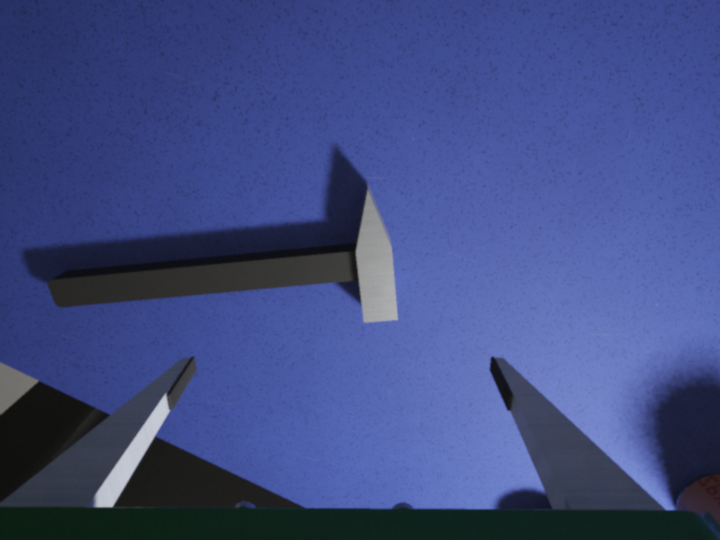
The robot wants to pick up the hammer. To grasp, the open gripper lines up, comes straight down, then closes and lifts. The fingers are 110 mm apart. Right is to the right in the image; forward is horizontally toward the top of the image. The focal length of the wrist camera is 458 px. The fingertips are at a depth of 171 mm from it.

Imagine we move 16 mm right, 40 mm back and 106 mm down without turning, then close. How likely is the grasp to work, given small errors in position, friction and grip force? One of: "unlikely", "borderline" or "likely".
unlikely
